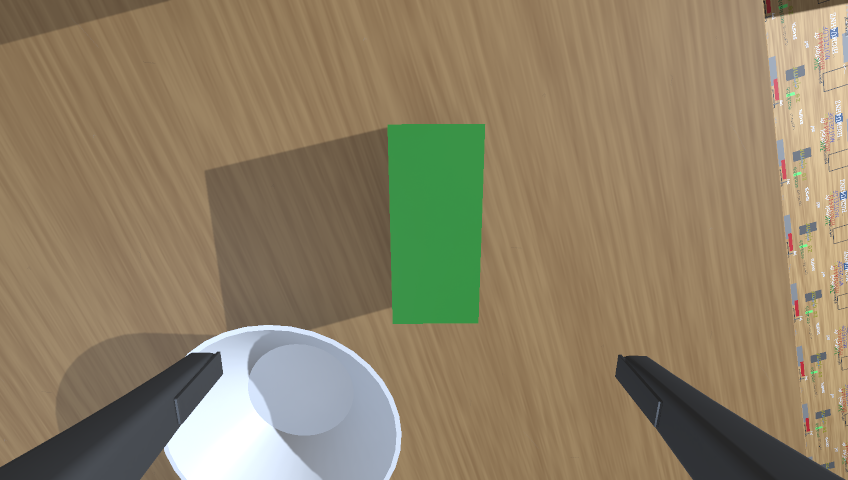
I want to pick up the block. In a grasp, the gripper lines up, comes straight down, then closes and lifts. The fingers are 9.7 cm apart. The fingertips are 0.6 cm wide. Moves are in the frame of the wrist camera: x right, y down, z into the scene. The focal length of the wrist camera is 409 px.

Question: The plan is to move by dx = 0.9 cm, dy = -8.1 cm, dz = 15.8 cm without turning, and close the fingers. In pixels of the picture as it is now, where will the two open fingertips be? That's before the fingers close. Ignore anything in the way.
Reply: (360, 159) and (513, 160)

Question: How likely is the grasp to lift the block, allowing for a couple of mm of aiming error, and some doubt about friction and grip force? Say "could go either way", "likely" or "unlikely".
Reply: likely

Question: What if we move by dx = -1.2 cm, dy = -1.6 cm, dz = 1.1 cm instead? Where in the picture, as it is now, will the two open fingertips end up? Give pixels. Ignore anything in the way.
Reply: (196, 290) and (552, 293)

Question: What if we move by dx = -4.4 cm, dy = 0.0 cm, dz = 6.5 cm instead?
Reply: (192, 314) and (431, 316)

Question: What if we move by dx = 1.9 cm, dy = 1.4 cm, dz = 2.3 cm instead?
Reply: (321, 385) and (642, 387)

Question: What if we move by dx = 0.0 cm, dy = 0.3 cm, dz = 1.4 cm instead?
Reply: (246, 357) and (593, 360)

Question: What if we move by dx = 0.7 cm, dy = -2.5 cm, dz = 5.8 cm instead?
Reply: (314, 253) and (564, 255)

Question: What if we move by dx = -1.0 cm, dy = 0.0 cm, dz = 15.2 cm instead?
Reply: (327, 288) and (483, 289)

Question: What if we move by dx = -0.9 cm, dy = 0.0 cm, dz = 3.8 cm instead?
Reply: (250, 328) and (536, 331)

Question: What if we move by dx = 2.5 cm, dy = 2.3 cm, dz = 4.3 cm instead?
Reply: (353, 390) and (629, 392)
